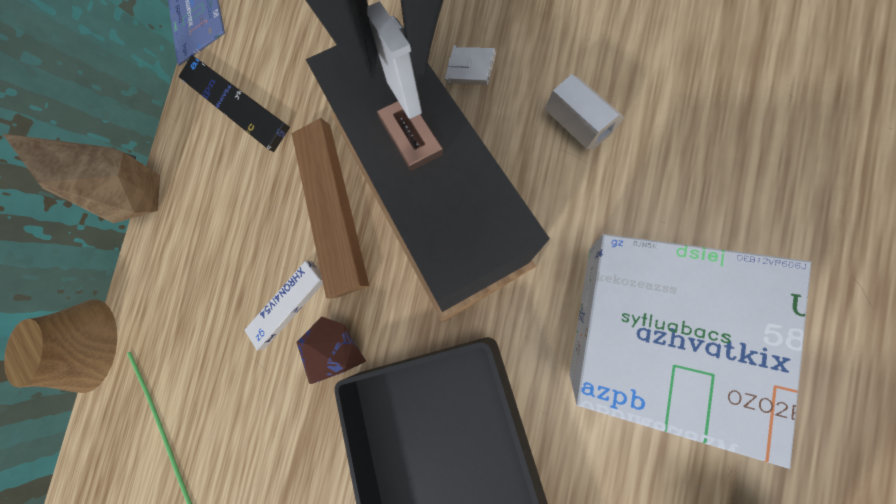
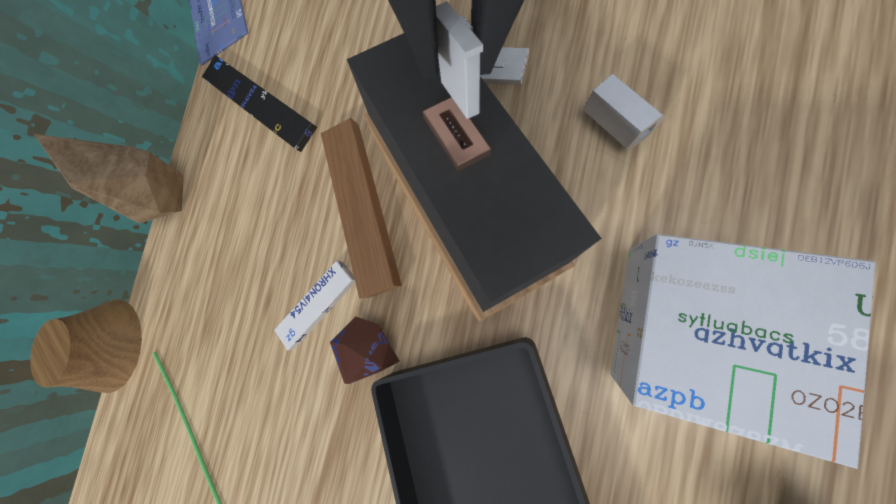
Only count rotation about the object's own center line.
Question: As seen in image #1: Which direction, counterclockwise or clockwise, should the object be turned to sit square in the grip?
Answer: clockwise
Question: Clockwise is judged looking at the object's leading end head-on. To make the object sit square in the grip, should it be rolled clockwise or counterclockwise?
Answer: counterclockwise
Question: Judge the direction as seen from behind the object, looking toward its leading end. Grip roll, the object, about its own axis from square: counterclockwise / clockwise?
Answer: counterclockwise
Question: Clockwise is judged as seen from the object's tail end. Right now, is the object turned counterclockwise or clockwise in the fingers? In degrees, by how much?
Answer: counterclockwise, 23 degrees
